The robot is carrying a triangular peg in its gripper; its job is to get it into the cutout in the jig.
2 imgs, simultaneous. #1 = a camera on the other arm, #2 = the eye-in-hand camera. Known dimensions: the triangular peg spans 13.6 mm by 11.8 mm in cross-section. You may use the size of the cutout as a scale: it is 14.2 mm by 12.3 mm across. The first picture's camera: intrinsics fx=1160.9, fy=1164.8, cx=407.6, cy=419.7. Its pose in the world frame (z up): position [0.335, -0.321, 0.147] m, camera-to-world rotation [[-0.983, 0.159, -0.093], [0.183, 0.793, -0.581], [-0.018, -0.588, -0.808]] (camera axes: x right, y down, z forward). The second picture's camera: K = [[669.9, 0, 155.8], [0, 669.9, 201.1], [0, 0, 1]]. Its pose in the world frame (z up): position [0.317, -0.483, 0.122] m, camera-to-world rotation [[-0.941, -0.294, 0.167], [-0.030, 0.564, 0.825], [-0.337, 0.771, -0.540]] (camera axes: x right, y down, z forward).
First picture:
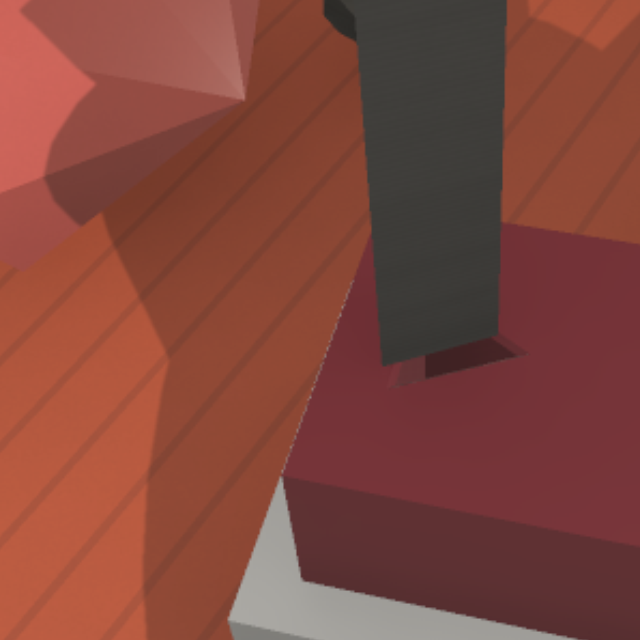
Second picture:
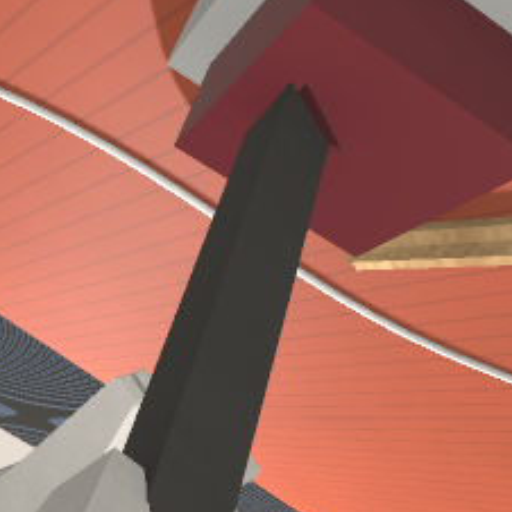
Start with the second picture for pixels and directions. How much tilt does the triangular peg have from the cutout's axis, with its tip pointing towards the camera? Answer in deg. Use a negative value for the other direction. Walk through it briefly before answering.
If it were straight, the triangular peg would be seen about 47° from end-on
It's seen about 41° from end-on
Its rear end leans 47 - 41 = 6° towards the camera, so its tip points away from the camera
So: -6

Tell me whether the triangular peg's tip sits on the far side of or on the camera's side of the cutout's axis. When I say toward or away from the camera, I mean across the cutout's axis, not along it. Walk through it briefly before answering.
The second picture: tip at (287, 121), cutout at (299, 124)
The first picture: tip at (428, 327), cutout at (445, 339)
Let g be the gap along the axis, d the offset away from the second picture's camera, and s the offset to the right in the second picture
s ≈ -1.8 mm
In the second picture it looks 0.0 mm out along the axis: 0.73 g + 0.68 d + 0.01 s = 0.0
In the first picture it looks 1.3 mm out along the axis: 0.64 g - 0.75 d + 0.15 s = 1.3
Solving: g = 1.1 mm, d = -1.2 mm
So: camera's side

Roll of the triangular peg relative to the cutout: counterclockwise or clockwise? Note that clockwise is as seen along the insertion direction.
counterclockwise

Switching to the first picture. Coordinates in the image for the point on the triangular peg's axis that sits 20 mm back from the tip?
(423, 179)

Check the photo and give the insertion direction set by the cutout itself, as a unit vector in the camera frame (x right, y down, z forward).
[0.02, 0.59, 0.81]

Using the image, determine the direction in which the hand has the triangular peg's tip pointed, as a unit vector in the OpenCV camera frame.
[0.04, 0.67, 0.74]

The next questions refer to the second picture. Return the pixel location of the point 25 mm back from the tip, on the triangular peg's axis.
(249, 238)

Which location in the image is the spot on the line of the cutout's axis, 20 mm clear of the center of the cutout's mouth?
(268, 223)

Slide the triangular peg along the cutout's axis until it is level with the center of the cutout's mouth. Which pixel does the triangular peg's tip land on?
(289, 116)

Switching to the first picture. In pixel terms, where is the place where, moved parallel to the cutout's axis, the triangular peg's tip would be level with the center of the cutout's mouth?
(428, 334)
